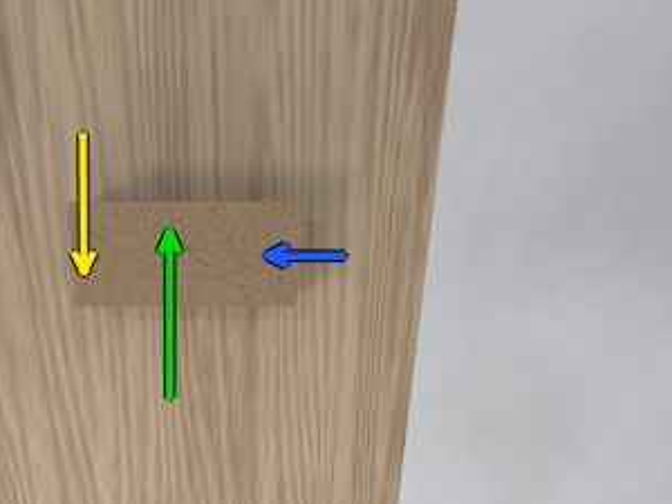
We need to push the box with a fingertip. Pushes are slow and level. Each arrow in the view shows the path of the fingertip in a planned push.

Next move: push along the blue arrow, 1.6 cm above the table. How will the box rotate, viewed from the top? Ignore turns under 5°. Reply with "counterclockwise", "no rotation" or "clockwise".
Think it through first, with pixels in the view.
The push goes from [343, 255] to [267, 255].
In the view, it goes mostly left.
The center of mass is at [185, 255].
The push's line passes through the center of mass.
Pushing left, through the center of mass, slides it with almost no turn.
Answer: no rotation
